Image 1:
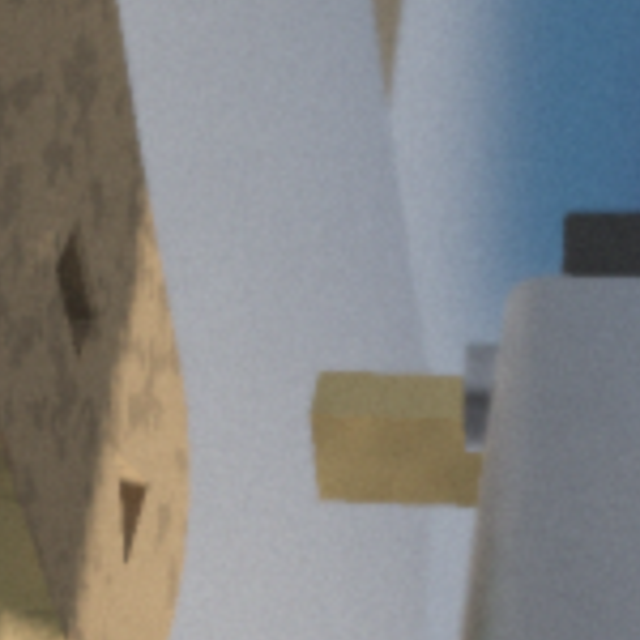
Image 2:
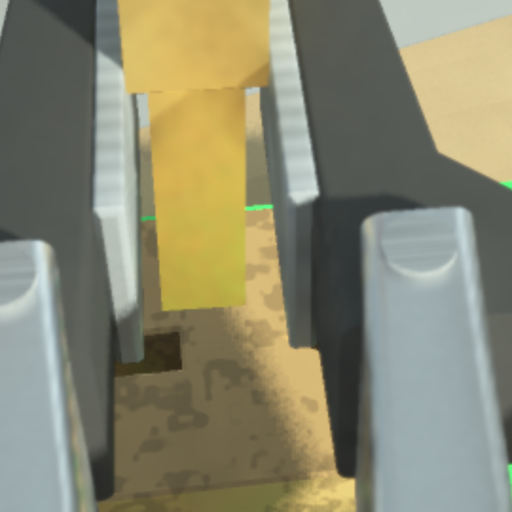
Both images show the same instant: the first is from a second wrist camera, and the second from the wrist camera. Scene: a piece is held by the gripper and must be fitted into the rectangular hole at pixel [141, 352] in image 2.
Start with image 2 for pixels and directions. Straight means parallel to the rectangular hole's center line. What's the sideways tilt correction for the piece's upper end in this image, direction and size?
Left, 2°
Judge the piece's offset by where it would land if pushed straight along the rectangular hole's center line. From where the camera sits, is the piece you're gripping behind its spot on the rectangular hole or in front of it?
In front
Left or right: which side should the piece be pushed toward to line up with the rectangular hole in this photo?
left
